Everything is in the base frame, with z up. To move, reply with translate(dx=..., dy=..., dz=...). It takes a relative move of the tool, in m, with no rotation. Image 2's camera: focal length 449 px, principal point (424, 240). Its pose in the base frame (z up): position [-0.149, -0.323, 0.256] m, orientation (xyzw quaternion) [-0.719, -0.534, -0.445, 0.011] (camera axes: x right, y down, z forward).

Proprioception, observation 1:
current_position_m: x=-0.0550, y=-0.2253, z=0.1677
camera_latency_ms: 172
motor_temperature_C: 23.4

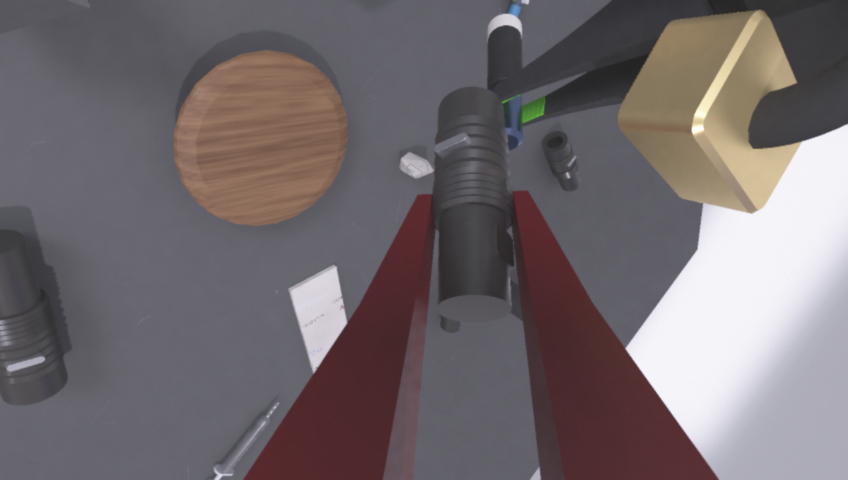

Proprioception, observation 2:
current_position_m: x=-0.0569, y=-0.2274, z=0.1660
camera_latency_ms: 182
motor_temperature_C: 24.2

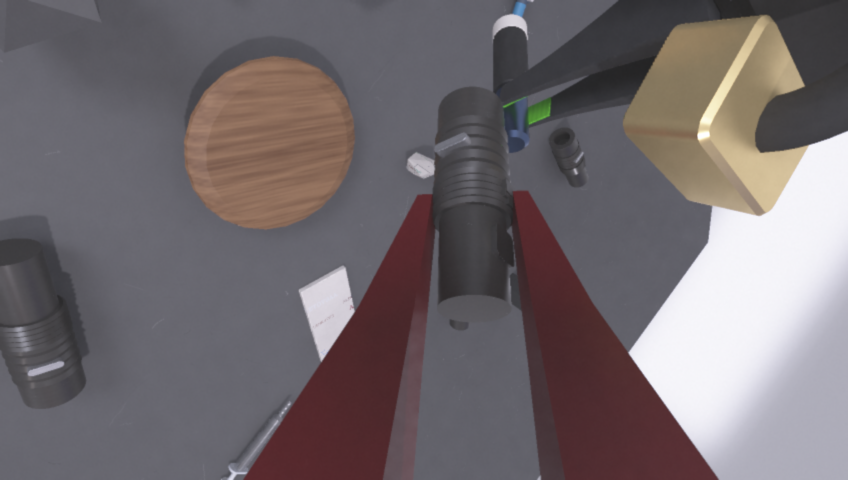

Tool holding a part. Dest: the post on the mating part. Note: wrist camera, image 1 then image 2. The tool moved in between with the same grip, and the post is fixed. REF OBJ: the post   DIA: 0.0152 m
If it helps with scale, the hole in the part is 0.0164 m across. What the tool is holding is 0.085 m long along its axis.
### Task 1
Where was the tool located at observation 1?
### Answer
x=-0.0550, y=-0.2253, z=0.1677
